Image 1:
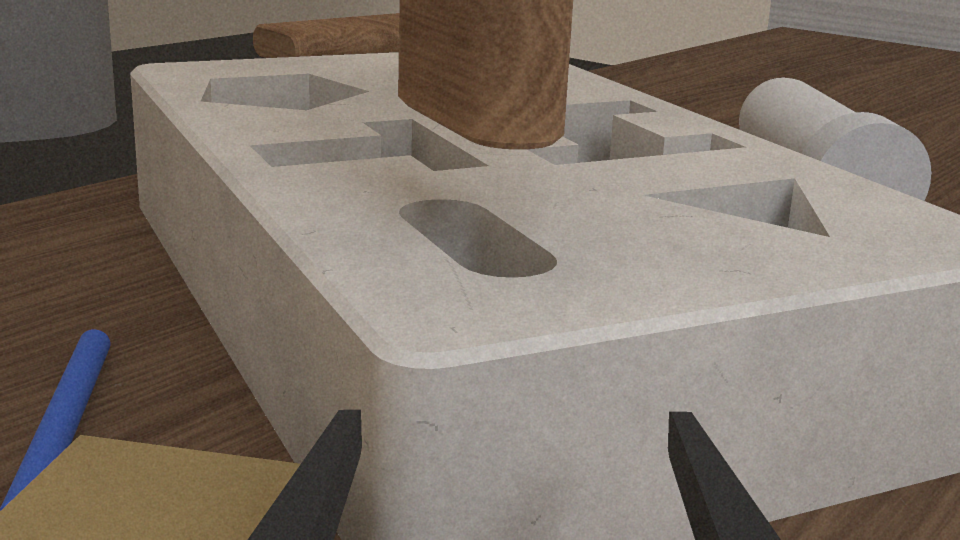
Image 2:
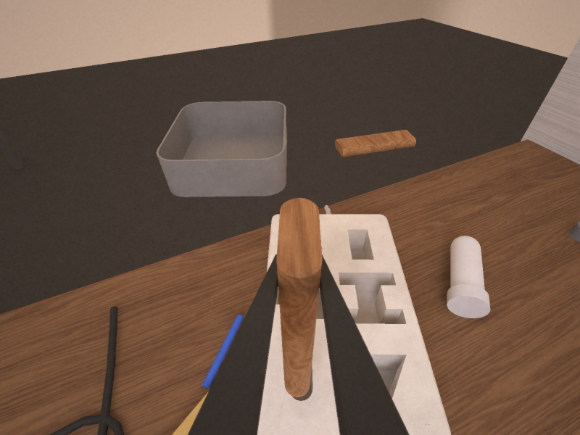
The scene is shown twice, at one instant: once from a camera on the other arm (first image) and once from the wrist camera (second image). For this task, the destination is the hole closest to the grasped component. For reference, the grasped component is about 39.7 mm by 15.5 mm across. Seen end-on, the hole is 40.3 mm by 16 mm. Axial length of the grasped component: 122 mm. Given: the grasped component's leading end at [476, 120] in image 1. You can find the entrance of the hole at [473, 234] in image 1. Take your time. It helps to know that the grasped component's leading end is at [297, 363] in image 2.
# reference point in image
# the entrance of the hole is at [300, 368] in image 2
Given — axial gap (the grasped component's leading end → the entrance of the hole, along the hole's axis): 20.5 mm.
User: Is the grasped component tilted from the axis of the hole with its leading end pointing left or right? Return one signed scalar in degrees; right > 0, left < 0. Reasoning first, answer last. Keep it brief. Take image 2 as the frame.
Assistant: Leading end at [297, 363]
50 mm back along its center line: [297, 326]
If it were straight, that would be at [297, 327]
The difference has a component of 0.8 px right
At about 1.89 px/mm, that's 0.8 / 1.89 = 0.4 mm
Its back end leans asin(0.4 / 50) = 0° that way
Final answer: 0

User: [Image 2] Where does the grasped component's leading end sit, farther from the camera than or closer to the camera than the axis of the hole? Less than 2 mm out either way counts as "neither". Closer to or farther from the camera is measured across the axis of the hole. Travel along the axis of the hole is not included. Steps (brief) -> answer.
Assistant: Image 2: leading end at [297, 363], hole at [300, 368]
Image 1: leading end at [476, 120], hole at [473, 234]
Let g be the gap along the axis, d the offset away from image 2's camera, and s the offset to the right in image 2
s ≈ -2.4 mm
In image 2 it looks 2.8 mm out along the axis: 0.33 g + 0.94 d + 0.01 s = 2.8
In image 1 it looks 17.8 mm out along the axis: 0.94 g + 0.3 d + 0.14 s = 17.8
Solving: g = 20.6 mm, d = -4.2 mm
Final answer: closer

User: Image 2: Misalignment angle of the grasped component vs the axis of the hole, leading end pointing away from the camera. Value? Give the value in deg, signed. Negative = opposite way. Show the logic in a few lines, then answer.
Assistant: Leading end at [297, 363]
50 mm back along its center line: [297, 326]
If it were straight, that would be at [297, 327]
The difference has a component of 1.0 px farther from the camera
At about 1.81 px/mm, that's 1.0 / 1.81 = 0.6 mm
Its back end leans asin(0.6 / 50) = 1° that way, so its leading end points closer to the camera
Final answer: -1
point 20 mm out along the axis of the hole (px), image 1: [478, 116]
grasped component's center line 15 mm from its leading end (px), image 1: [480, 23]
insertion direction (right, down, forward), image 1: [-0.04, 0.93, 0.36]
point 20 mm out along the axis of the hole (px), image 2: [301, 357]
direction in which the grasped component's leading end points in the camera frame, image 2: [0.01, 0.73, 0.69]
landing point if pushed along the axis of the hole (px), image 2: [297, 374]
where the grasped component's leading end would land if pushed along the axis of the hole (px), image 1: [471, 244]

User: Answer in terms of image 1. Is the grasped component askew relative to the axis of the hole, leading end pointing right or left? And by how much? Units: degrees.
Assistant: 0 degrees

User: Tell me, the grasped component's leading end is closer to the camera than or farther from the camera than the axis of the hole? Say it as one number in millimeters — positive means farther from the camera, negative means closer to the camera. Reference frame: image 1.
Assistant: -4.8
